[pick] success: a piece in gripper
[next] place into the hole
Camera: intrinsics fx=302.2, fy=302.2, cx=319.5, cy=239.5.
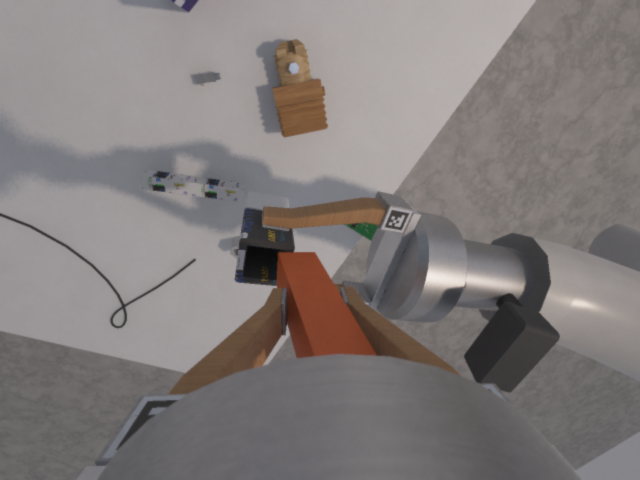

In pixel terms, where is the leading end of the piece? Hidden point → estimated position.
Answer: [295, 267]

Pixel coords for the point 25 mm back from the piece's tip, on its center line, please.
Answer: [305, 291]

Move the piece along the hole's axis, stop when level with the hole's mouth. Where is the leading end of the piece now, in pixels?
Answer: [294, 264]

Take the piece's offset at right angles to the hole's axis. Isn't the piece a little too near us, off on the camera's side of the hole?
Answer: No

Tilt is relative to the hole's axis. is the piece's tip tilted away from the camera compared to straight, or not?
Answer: yes

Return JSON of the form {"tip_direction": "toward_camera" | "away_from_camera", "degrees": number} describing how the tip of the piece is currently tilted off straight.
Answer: {"tip_direction": "away_from_camera", "degrees": 6.3}

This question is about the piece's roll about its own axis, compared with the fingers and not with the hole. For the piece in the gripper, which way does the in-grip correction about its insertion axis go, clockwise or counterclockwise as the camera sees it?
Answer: counterclockwise

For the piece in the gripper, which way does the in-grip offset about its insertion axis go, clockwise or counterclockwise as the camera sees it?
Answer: clockwise

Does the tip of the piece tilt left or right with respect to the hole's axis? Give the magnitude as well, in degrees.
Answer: 7.4° left

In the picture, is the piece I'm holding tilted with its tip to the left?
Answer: Yes

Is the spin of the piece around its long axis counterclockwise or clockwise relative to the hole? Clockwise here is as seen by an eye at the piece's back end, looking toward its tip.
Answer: Counterclockwise
